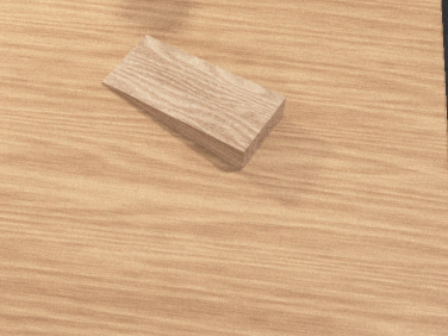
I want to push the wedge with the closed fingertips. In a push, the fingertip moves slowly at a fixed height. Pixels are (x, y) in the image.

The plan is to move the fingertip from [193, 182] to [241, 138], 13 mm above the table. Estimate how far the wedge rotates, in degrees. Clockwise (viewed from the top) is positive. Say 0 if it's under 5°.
-24
